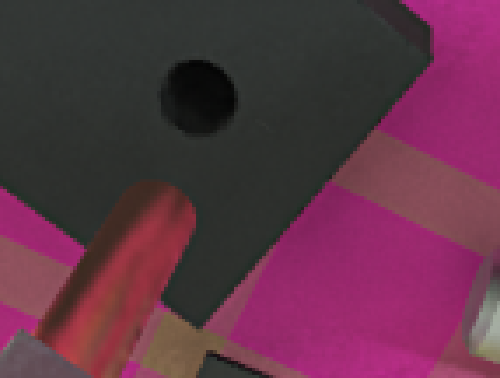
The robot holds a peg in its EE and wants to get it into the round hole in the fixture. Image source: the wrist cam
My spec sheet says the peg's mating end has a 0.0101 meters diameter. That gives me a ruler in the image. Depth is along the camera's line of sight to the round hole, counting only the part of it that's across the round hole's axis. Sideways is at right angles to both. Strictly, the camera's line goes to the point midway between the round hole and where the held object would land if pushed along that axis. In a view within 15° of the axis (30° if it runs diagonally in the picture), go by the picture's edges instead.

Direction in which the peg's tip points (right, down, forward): [0.08, -0.48, 0.87]
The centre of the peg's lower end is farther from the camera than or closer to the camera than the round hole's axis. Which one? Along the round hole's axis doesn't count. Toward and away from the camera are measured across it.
Farther
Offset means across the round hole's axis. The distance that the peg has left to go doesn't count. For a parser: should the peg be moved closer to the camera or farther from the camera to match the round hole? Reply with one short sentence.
It should be moved closer to the camera.
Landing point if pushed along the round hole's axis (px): (194, 147)
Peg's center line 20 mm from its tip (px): (110, 295)
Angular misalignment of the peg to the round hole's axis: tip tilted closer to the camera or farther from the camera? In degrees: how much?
8° closer
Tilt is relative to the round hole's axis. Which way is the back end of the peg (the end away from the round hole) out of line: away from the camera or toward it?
Away from the camera
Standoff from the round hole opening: 29.2 mm
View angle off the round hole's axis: 18°
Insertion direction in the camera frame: [0.00, -0.37, 0.93]
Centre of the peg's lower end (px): (156, 215)
